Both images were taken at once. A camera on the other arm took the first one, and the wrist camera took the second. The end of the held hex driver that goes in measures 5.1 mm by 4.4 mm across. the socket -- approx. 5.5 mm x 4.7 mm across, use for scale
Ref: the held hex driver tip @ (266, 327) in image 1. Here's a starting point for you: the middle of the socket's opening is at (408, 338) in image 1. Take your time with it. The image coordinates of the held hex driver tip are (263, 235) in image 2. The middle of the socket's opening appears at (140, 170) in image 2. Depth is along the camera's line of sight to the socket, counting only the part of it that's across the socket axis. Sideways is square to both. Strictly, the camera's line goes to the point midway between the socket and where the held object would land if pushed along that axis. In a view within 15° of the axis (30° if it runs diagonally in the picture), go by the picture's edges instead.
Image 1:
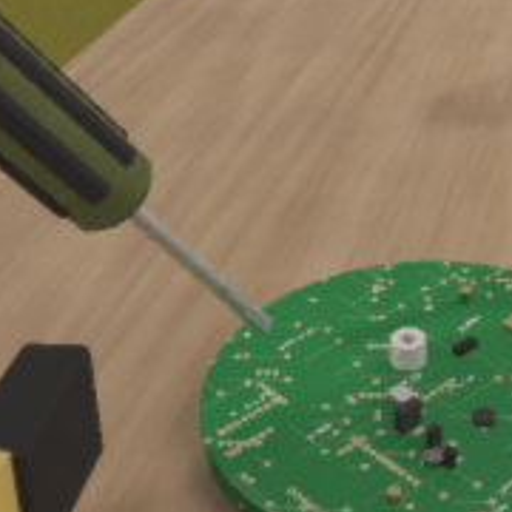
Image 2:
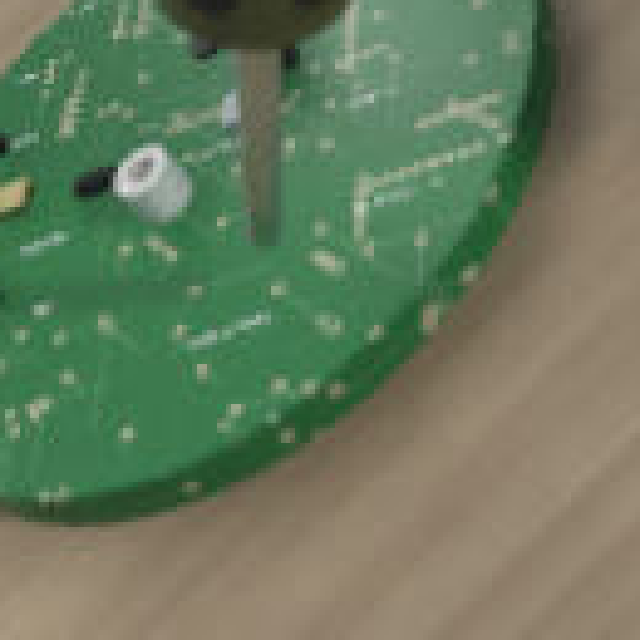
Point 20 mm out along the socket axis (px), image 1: (407, 276)
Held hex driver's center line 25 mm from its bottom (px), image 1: (205, 274)
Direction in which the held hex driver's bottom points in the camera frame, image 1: [0.49, 0.61, 0.63]
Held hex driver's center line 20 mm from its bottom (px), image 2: (260, 154)
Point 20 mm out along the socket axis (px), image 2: (61, 85)
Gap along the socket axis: 4.4 mm
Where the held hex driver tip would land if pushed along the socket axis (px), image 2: (280, 254)
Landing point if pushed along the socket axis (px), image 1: (267, 340)
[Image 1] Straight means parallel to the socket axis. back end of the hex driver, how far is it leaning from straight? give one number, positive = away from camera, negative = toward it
-12°
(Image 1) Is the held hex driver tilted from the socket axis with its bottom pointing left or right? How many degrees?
32° right
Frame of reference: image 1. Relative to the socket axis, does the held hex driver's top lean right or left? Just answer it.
Left
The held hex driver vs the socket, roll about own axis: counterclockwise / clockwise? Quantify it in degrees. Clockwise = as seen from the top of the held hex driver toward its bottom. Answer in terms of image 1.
Unclear from this view: somewhere between 16° clockwise and 19° counterclockwise. A closer look or another angle would help.
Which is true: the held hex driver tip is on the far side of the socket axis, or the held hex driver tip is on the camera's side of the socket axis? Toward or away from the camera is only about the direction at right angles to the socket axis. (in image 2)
Camera's side
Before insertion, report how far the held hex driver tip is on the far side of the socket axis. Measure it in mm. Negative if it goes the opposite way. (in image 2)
-36.9
